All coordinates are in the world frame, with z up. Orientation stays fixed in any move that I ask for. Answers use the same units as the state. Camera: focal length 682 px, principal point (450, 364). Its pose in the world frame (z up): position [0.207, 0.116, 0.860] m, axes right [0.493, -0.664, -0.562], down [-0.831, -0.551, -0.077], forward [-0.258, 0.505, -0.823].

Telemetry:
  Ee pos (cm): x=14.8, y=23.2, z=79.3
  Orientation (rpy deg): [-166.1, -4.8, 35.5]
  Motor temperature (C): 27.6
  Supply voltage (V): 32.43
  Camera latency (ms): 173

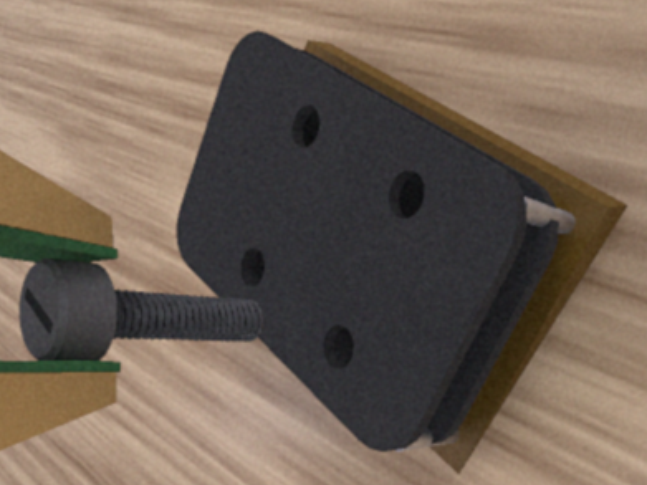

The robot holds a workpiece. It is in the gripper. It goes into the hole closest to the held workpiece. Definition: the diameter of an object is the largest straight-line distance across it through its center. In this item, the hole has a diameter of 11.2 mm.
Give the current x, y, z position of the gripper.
x=14.8, y=23.2, z=79.3
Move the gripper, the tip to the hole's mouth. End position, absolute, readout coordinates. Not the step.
x=14.9, y=22.4, z=77.1
